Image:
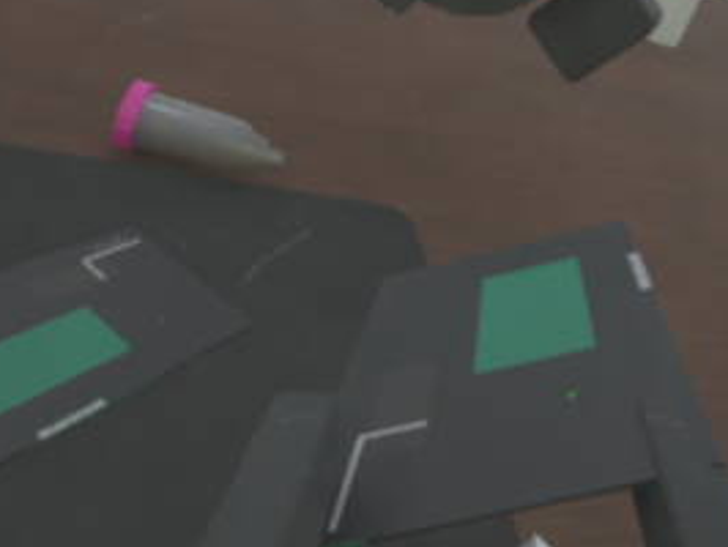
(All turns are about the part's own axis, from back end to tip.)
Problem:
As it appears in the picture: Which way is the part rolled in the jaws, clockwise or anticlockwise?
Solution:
Anticlockwise
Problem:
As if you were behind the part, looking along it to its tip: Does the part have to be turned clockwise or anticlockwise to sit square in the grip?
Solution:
Clockwise
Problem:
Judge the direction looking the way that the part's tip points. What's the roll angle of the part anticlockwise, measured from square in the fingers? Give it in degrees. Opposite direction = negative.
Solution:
+16
